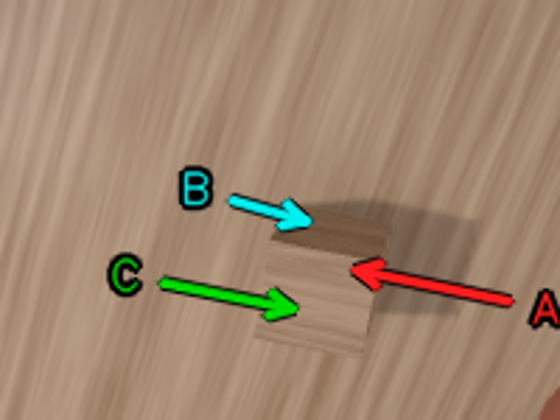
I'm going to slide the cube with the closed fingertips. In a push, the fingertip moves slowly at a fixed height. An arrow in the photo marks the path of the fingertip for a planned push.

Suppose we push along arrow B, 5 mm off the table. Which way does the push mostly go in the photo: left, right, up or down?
right

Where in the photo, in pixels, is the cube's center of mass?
[325, 279]

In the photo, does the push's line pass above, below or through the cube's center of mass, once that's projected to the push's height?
Above it

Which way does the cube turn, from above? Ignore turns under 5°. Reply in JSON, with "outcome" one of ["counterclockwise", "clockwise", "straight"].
{"outcome": "clockwise"}
